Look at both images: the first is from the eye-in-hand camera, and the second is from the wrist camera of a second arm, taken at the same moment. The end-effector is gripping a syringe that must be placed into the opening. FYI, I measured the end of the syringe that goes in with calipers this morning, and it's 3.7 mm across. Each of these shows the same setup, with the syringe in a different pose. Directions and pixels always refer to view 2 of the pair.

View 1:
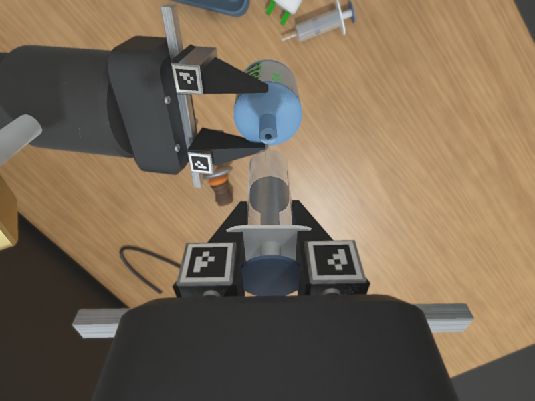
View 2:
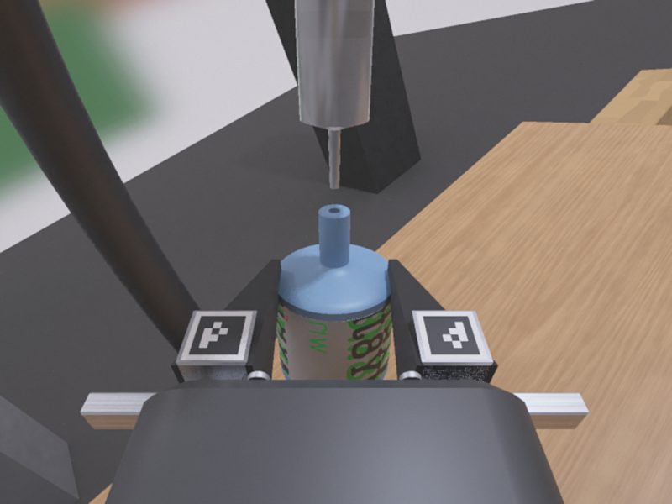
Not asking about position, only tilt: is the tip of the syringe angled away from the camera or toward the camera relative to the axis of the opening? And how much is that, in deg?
0 degrees

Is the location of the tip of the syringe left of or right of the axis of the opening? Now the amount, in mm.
0.0 mm

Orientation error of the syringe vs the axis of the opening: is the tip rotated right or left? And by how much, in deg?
0 degrees

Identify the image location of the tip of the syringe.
(334,187)

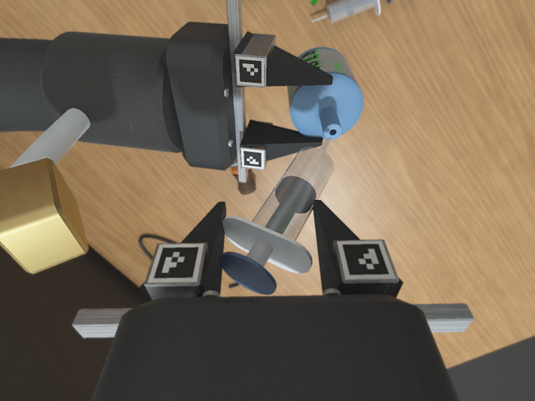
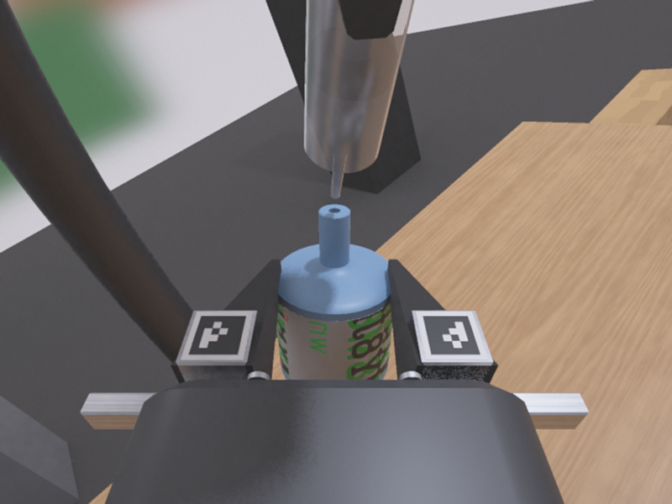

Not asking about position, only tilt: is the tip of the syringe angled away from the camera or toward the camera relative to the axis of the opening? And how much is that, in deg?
away, 28 degrees

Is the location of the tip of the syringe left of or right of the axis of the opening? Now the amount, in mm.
right, 0.2 mm

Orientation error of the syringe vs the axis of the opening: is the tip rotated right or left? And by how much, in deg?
left, 5 degrees

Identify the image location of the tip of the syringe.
(335,195)

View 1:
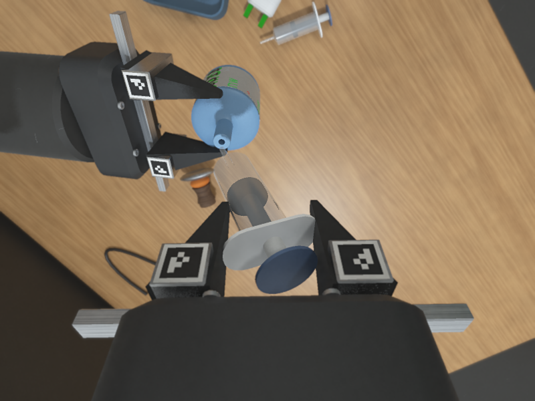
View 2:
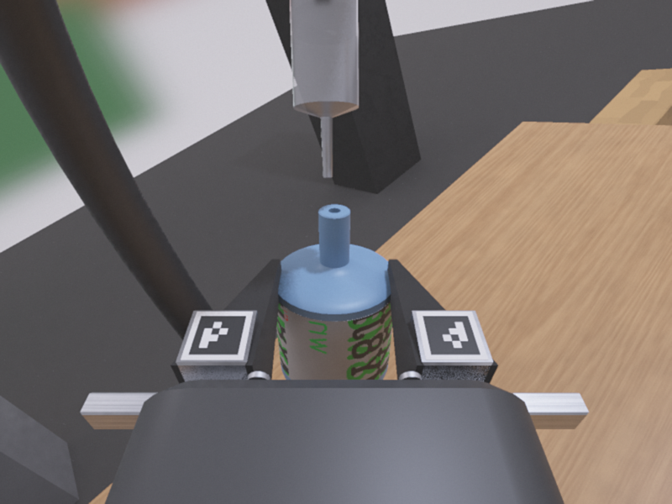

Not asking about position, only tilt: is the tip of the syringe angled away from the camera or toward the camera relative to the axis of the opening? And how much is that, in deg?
toward, 21 degrees

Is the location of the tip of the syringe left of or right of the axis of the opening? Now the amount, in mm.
left, 2.2 mm

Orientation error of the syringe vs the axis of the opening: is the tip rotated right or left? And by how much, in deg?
right, 1 degree

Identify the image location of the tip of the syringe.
(327,177)

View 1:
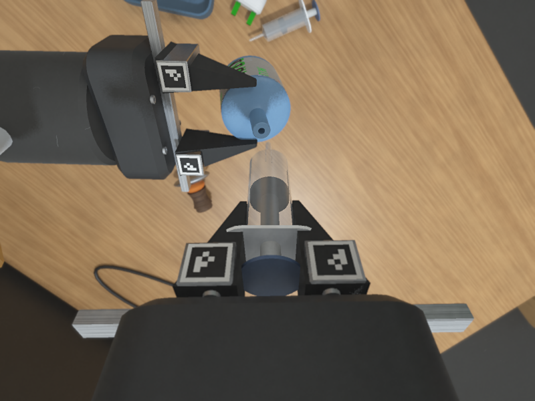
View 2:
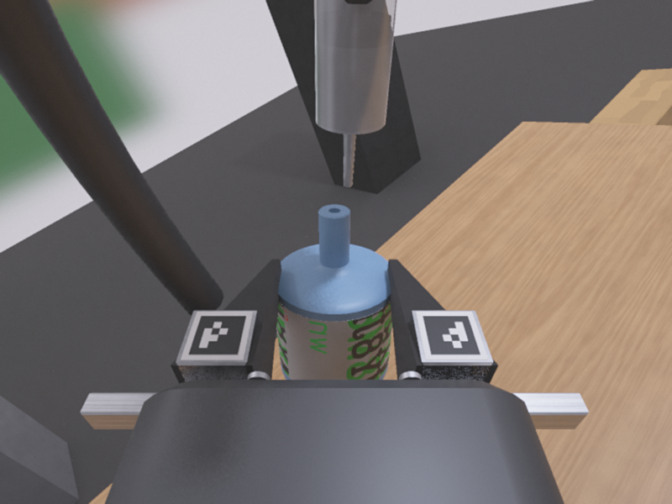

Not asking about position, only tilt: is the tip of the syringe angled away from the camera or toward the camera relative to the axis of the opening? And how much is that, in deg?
away, 8 degrees

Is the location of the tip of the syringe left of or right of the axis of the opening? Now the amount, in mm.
right, 4.4 mm

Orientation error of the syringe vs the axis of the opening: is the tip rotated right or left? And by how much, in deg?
left, 1 degree

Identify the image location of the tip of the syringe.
(347,185)

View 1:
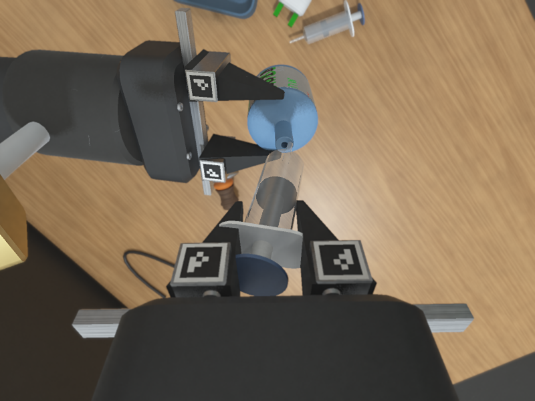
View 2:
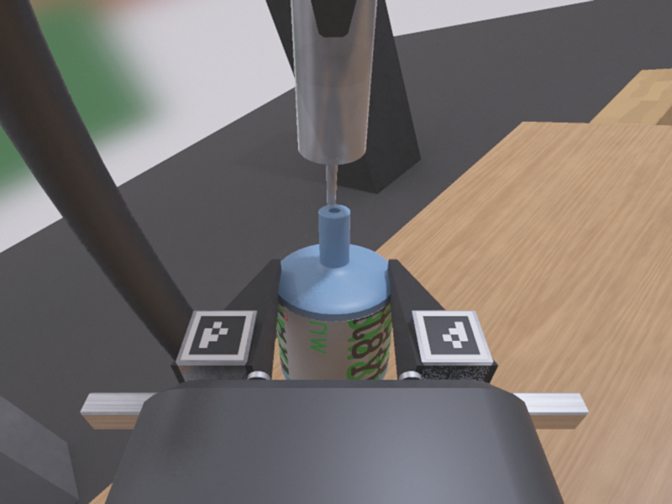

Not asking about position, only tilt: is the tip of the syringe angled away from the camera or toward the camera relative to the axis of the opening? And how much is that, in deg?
away, 12 degrees

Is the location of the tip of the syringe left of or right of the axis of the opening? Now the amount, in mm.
left, 1.1 mm

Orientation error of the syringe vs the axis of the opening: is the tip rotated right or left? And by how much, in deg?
left, 1 degree

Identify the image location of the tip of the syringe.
(331,205)

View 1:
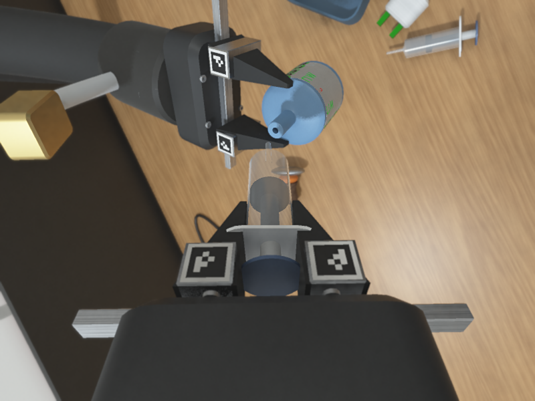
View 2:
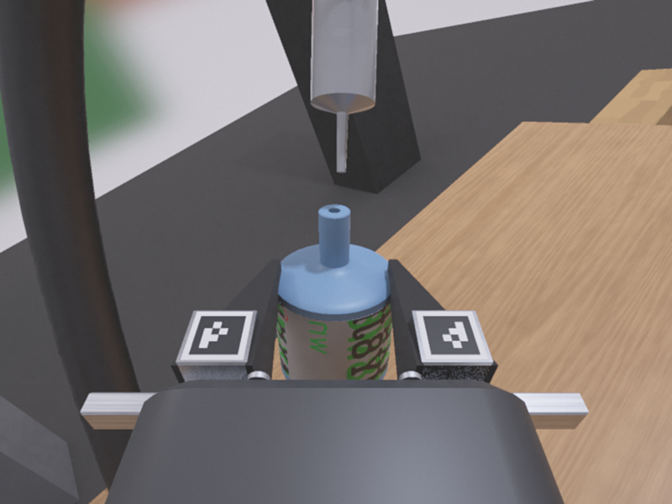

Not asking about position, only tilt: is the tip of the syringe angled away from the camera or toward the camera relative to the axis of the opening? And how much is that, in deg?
toward, 27 degrees

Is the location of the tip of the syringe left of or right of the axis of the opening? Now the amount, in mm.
right, 2.2 mm

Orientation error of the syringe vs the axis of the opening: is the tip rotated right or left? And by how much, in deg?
left, 1 degree

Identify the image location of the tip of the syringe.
(341,171)
